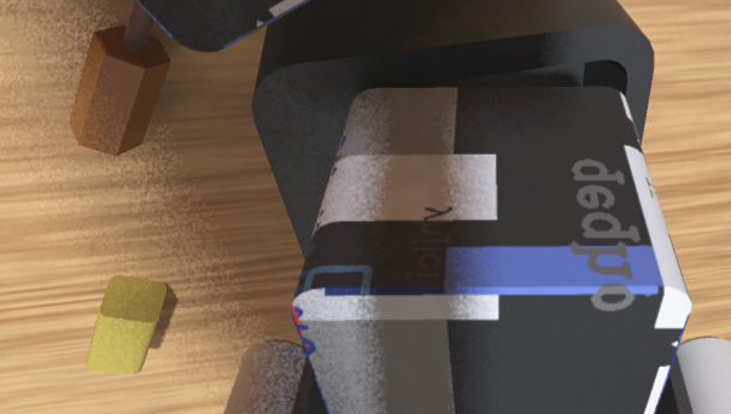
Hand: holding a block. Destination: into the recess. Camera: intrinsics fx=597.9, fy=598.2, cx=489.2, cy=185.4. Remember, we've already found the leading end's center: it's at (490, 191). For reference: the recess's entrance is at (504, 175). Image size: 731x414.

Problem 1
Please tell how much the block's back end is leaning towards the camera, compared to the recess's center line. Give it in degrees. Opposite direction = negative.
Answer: +3
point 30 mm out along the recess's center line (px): (531, 261)
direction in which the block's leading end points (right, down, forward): [0.00, -0.66, 0.75]
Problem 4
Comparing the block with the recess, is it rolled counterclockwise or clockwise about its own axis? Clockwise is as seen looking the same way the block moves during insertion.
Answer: clockwise
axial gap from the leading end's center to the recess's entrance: 8.4 mm
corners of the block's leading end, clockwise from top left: (351, 89), (626, 87), (596, 269), (385, 270)
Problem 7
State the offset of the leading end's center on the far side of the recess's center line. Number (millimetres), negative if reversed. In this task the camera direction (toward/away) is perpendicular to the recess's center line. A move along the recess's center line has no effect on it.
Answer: -4.0
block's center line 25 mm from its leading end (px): (490, 269)
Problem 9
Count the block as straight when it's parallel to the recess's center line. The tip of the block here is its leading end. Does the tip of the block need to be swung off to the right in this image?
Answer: No.
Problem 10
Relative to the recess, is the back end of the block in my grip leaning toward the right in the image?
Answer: No
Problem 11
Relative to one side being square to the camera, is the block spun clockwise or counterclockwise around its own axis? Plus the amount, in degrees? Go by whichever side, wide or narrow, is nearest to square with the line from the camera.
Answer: 0 deg
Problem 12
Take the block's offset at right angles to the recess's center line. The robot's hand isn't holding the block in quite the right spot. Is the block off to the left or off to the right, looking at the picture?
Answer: It's off to the left.
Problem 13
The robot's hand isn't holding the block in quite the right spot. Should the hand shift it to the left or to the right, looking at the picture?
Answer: It should shift it to the right.
